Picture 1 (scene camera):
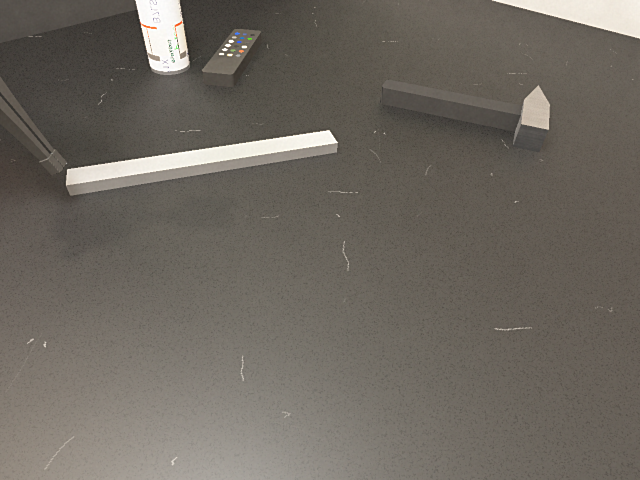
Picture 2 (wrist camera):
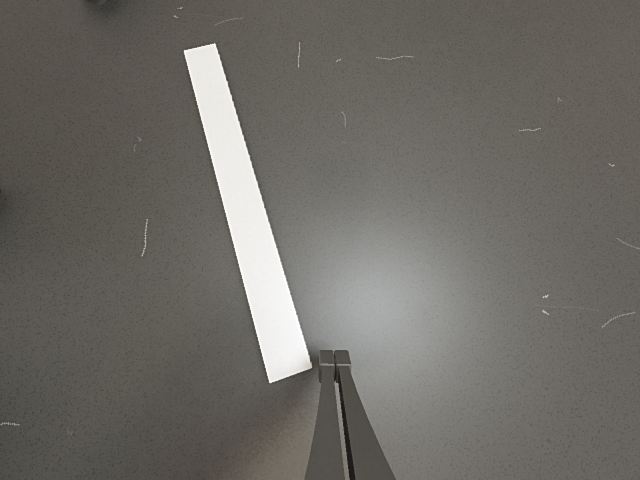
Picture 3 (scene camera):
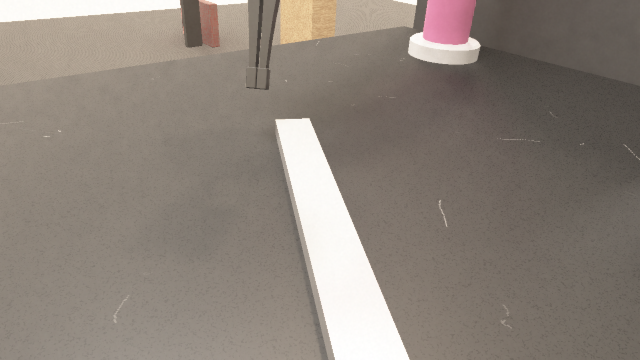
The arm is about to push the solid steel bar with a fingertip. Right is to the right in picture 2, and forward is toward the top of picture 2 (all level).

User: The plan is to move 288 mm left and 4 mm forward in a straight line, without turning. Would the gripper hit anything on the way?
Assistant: Yes
